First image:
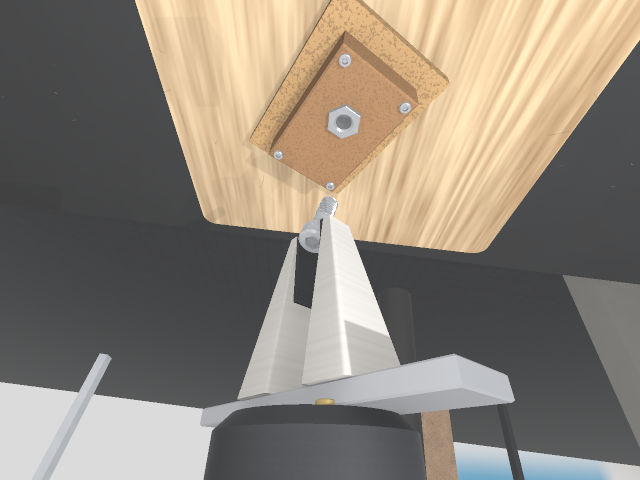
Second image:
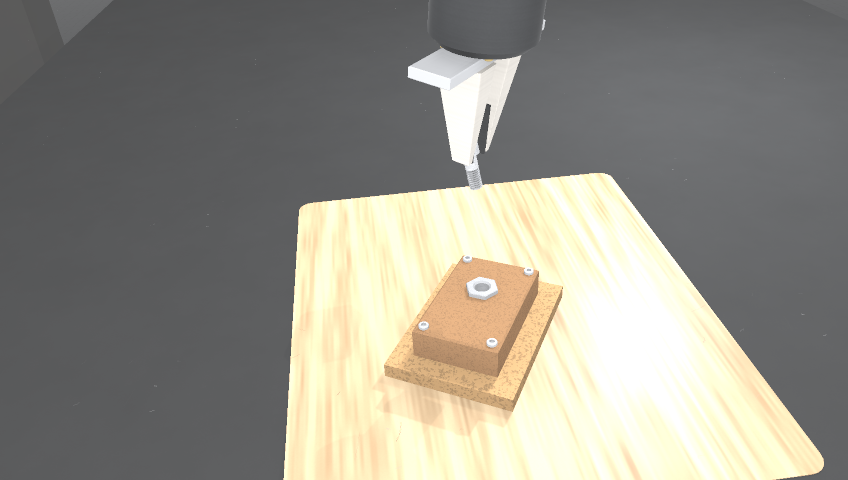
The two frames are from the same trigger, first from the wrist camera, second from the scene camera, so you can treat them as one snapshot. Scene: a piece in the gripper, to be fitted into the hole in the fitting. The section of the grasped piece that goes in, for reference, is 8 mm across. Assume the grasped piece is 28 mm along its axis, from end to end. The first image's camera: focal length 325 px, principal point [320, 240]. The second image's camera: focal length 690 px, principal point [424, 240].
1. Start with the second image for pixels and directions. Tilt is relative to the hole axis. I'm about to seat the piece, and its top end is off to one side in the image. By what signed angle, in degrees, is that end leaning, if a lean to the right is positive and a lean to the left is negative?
-10.9°
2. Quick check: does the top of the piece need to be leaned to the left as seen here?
No.
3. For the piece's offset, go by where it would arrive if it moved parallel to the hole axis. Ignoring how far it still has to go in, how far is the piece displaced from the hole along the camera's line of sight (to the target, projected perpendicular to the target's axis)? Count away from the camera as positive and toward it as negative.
+1.2 mm
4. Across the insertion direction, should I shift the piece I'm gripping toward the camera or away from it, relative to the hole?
I should shift it toward the camera.
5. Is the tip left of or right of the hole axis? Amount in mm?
2.9 mm left
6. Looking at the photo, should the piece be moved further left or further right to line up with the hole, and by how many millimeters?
Further right, 2.9 mm
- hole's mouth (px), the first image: [343, 123]
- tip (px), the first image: [329, 202]
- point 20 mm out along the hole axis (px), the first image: [341, 142]
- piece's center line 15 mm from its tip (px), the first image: [321, 222]
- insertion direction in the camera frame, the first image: [0.10, -0.76, 0.64]
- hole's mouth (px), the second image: [481, 286]
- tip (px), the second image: [476, 187]
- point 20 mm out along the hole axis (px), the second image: [481, 260]
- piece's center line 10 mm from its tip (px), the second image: [472, 172]
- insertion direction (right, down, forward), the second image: [0.05, 0.84, 0.55]
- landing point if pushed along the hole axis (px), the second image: [477, 285]
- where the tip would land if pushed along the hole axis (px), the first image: [339, 120]
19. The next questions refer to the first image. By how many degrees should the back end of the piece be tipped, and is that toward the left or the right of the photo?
9.6°, toward the right.
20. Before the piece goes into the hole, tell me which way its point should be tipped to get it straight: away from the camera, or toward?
Toward
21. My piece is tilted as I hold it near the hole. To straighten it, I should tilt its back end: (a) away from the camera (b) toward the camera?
a
